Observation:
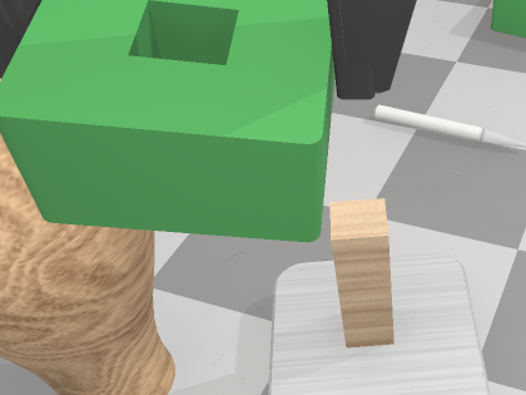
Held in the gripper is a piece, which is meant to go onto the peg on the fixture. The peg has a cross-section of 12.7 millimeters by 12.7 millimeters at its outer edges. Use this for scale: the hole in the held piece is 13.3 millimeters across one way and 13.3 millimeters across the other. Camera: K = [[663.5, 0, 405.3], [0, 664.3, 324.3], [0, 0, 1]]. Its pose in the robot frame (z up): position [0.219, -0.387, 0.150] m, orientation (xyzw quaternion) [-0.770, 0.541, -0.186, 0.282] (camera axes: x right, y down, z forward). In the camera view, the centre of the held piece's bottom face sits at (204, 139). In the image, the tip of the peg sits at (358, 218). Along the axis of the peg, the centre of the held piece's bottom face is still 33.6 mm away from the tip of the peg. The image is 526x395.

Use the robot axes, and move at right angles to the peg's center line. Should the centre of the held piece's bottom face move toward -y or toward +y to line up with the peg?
-y

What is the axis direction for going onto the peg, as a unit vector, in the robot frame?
[0.00, 0.00, -1.00]

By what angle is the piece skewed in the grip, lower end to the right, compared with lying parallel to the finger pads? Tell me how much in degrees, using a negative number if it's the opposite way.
-7

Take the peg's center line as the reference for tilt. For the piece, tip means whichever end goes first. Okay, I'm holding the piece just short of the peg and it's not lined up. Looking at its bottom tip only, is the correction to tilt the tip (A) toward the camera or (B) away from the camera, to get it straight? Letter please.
A

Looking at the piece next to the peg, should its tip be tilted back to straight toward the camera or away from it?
Its tip should be tilted back toward the camera.

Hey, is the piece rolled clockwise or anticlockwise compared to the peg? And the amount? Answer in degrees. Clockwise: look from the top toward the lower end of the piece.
Clockwise, 5 degrees

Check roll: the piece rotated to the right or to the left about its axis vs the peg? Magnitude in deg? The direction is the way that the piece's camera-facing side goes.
Left, 5 degrees

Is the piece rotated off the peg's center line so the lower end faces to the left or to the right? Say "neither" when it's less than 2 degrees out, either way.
Left

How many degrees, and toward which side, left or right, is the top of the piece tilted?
6 degrees, right

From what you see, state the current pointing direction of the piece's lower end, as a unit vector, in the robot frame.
[0.06, 0.17, -0.98]

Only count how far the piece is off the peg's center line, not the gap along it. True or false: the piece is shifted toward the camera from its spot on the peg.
True

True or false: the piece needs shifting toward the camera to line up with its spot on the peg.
False

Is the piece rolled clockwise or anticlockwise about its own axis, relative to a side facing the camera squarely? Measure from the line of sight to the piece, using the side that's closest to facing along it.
Clockwise

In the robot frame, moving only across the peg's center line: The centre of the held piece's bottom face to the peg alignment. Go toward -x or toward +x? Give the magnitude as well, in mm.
+x, 24.5 mm
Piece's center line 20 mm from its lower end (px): (186, 33)
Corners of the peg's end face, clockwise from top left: (329, 202), (384, 198), (388, 235), (330, 239)
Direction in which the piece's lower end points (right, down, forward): [-0.12, 0.54, 0.83]
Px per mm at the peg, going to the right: 4.4
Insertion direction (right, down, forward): [0.02, 0.64, 0.77]
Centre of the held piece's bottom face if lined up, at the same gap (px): (345, 81)
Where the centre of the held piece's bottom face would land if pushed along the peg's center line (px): (245, 276)
